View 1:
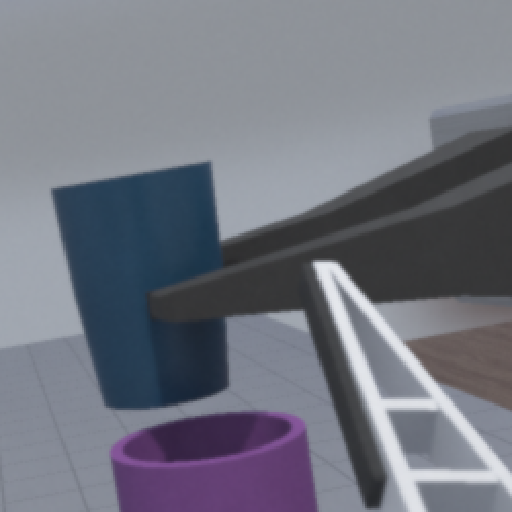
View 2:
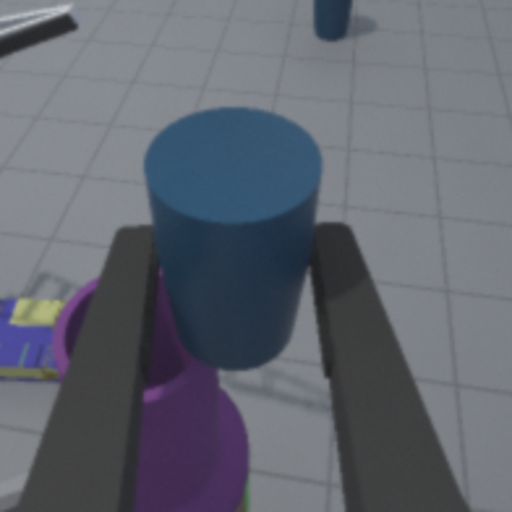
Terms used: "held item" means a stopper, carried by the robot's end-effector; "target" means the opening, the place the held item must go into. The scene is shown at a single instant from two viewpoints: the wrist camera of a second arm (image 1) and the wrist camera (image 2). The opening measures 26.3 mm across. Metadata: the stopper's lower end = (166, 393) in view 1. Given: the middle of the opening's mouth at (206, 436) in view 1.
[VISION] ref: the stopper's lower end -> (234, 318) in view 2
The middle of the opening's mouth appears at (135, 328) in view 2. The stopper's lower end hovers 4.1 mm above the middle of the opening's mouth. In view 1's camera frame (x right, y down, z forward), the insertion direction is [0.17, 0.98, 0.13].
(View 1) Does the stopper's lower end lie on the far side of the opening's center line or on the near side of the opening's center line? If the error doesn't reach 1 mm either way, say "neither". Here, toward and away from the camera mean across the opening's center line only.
Far side

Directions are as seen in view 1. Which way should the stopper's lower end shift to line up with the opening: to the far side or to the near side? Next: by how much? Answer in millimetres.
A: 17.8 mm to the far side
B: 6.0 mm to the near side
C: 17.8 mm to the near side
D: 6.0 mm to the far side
C

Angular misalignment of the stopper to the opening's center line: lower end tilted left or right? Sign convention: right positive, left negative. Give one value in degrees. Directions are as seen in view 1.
0

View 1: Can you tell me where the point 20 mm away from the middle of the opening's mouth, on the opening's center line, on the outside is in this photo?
(185, 310)

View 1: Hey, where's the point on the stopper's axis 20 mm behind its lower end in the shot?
(147, 278)

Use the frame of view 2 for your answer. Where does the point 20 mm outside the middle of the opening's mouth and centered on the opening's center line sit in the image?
(125, 253)

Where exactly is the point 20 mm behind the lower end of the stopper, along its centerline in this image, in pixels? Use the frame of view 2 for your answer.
(233, 240)

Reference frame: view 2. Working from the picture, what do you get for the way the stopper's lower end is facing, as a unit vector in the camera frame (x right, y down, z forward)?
[0.02, 0.83, 0.56]

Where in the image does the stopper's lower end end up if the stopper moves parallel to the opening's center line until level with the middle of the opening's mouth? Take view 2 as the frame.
(234, 332)

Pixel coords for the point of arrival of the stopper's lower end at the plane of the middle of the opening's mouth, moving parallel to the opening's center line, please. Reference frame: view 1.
(170, 416)

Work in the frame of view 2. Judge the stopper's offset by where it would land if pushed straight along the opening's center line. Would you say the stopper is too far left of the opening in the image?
No
